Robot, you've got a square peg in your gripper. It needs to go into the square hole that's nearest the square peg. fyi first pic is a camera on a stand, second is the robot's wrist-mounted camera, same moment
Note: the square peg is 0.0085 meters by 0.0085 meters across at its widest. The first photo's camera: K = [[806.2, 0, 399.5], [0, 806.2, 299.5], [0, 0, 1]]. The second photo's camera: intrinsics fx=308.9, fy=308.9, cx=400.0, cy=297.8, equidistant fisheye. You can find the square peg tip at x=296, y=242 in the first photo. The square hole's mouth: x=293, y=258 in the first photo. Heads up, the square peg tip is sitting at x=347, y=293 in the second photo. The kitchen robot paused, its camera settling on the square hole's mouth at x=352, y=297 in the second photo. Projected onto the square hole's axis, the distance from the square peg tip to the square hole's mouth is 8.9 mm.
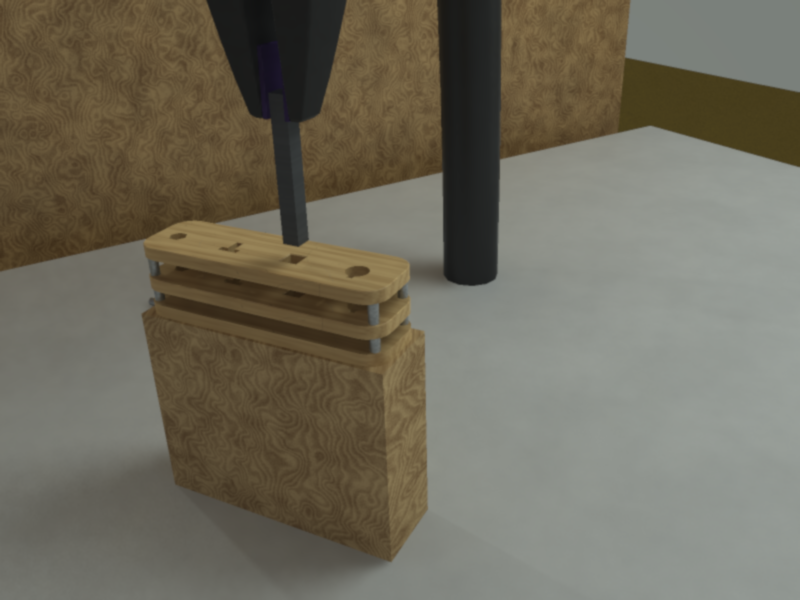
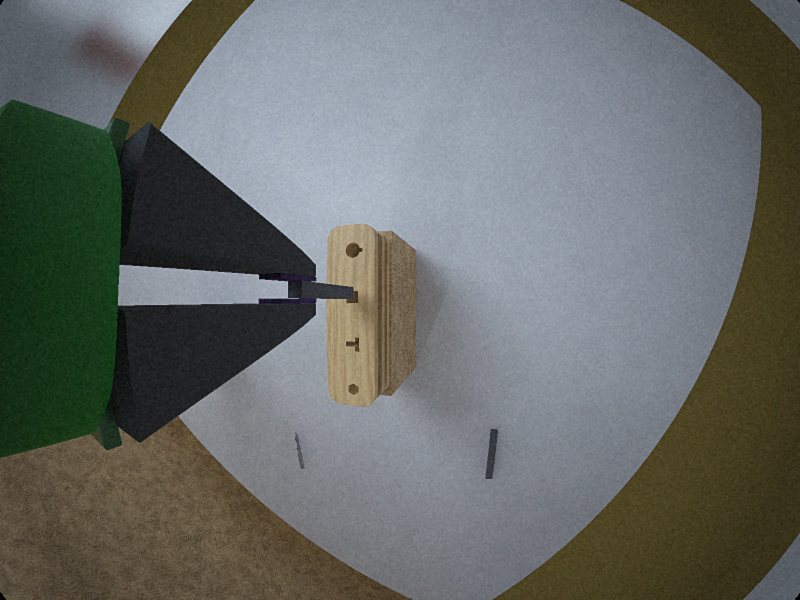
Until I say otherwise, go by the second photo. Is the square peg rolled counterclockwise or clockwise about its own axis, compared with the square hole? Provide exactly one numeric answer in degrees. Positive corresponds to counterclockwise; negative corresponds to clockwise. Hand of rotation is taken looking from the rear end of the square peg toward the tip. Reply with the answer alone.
0
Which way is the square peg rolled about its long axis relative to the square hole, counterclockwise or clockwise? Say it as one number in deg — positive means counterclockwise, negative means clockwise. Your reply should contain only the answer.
0
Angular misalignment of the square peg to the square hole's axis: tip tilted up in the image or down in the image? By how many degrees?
Down, 1 degree
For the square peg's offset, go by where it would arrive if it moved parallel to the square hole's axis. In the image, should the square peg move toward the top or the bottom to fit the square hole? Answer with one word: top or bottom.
bottom
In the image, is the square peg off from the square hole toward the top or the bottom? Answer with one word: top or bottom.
top
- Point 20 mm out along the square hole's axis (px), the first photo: x=289, y=218
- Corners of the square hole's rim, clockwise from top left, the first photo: x=279, y=260, x=290, y=253, x=306, y=256, x=295, y=263
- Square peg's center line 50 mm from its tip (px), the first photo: x=286, y=134
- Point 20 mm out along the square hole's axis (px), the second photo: x=340, y=297
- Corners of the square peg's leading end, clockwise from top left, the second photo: x=342, y=287, x=353, y=286, x=353, y=299, x=342, y=299
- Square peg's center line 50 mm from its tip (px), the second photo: x=312, y=290
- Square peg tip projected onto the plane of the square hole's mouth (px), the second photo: x=352, y=293
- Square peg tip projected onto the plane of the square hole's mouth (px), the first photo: x=297, y=259
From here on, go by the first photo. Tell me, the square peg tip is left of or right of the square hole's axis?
Right
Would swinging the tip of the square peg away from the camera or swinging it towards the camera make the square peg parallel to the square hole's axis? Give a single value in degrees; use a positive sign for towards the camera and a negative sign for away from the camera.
1
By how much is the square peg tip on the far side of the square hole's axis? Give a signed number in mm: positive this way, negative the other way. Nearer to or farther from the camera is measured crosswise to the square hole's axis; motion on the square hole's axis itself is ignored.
-1.9
